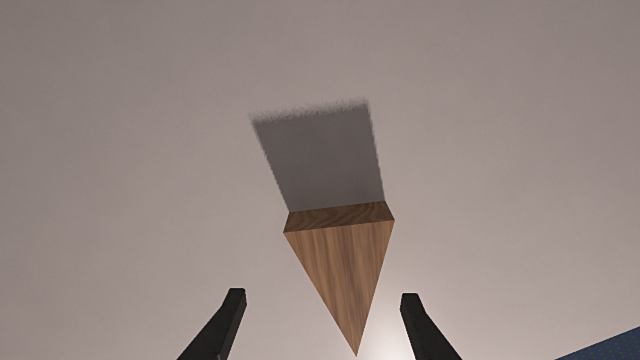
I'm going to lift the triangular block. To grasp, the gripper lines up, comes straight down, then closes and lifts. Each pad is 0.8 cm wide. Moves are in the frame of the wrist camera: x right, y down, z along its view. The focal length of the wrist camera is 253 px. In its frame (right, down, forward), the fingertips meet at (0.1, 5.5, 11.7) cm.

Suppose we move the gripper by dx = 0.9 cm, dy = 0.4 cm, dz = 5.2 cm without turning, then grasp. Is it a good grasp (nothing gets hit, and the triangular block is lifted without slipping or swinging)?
Yes
